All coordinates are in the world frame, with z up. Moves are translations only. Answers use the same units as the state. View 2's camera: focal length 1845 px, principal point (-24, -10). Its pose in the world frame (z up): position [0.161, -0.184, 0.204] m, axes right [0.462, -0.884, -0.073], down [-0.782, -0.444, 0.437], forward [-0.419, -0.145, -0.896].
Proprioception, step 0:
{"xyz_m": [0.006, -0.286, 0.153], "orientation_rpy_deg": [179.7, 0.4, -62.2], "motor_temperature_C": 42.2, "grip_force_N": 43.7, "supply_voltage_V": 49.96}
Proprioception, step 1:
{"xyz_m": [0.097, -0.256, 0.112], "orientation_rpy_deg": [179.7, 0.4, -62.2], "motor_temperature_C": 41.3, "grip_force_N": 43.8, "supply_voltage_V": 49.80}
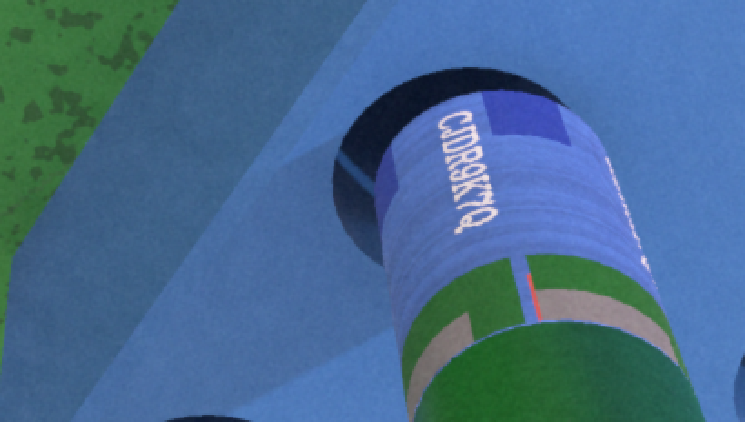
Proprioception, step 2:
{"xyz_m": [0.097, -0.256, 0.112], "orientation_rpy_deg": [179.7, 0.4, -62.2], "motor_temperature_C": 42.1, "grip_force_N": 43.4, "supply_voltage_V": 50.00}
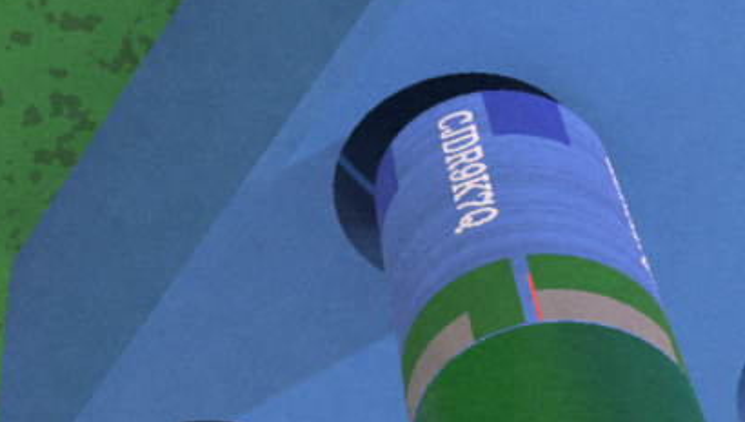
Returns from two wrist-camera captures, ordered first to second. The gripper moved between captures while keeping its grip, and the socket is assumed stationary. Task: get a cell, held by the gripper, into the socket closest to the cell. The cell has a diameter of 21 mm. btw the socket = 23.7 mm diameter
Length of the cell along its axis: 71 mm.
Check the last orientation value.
[179.7, 0.4, -62.2]

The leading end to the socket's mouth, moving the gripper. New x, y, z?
[0.095, -0.255, 0.110]

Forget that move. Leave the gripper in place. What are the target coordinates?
[0.097, -0.256, 0.112]
